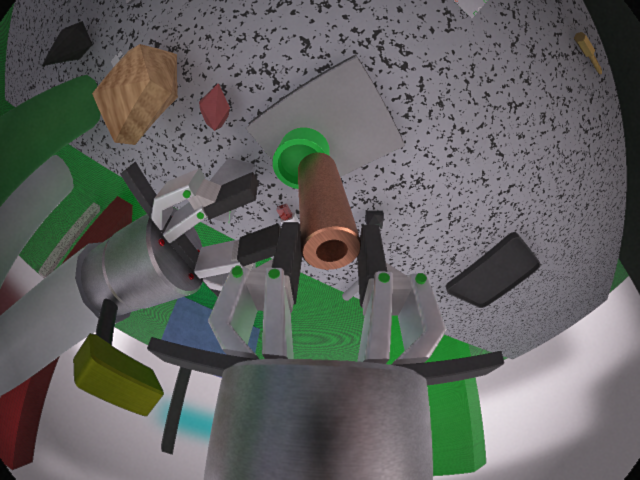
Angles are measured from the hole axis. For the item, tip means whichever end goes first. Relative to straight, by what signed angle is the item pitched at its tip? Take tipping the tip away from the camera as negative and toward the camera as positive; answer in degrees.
-2°

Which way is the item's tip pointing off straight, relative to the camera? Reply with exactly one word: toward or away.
away

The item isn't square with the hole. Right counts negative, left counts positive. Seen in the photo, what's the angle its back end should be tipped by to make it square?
8°

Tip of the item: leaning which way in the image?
Left

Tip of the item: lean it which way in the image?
Right

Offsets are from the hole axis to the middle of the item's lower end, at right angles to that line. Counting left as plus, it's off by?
-13.1 mm

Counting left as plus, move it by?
13.1 mm
